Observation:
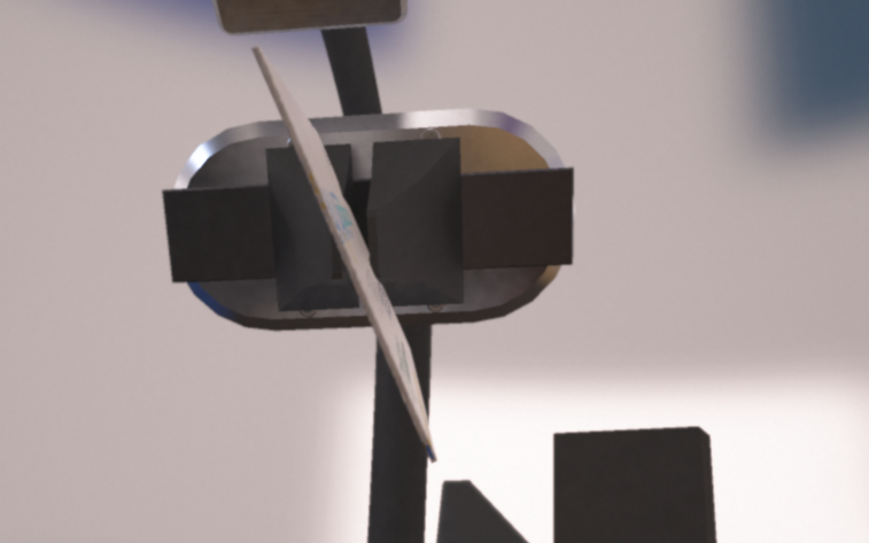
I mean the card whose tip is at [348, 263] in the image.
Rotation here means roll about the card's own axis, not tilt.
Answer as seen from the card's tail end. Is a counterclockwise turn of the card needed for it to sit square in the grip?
Yes

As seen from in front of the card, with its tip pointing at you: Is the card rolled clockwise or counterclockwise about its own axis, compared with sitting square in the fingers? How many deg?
Counterclockwise, 21°

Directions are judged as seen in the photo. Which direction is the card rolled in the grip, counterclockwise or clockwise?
Counterclockwise
